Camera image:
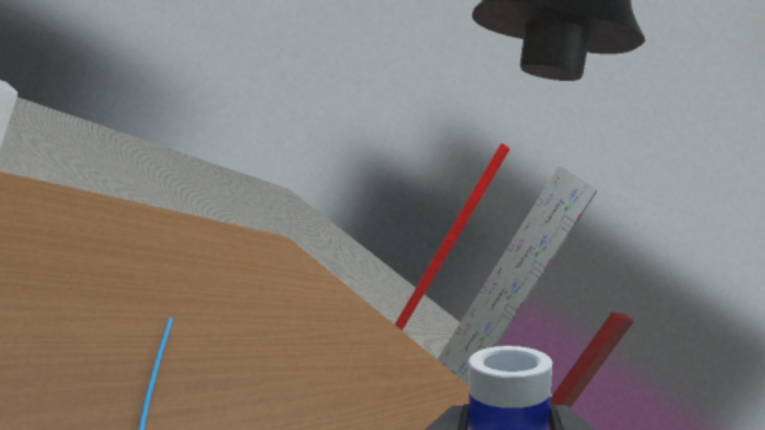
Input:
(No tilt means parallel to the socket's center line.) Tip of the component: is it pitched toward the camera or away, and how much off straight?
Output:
Toward, 4°
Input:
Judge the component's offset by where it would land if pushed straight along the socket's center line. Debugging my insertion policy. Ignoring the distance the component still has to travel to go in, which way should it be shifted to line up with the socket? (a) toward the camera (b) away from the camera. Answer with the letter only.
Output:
b
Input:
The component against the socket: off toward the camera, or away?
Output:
toward the camera
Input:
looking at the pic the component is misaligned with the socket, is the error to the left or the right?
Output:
to the right
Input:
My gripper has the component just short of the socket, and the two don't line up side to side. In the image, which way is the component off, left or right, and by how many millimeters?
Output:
Right, 6.9 mm
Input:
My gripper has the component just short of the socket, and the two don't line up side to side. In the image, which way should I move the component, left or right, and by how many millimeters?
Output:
Left, 6.9 mm
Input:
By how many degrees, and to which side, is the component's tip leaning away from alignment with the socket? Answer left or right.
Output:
7 degrees, left
